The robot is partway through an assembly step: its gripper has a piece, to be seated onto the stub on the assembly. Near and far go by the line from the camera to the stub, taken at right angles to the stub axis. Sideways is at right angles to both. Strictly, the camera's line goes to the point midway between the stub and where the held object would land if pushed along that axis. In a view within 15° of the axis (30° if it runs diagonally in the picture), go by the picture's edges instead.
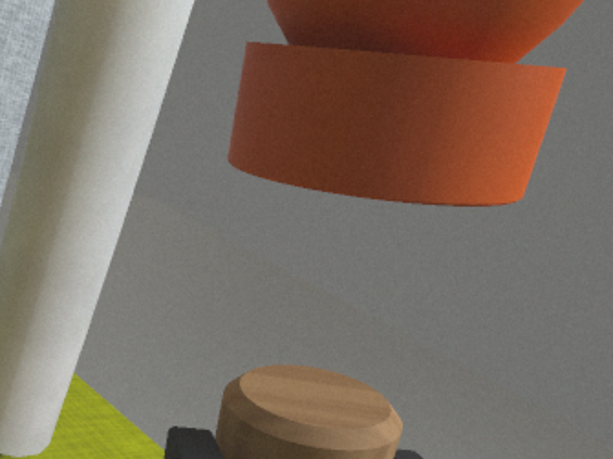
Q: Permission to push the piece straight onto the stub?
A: Yes. It's lined up and straight, so slide it straight on.
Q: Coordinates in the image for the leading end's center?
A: (367, 176)
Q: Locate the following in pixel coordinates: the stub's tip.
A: (313, 394)
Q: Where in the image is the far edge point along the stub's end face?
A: (320, 368)
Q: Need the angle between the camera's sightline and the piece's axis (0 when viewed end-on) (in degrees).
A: 82.6 degrees
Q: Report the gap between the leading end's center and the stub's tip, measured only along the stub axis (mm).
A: 29.4 mm
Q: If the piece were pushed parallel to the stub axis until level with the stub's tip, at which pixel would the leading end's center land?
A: (313, 394)
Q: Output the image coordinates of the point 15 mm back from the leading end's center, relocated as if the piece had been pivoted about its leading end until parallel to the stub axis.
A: (401, 38)
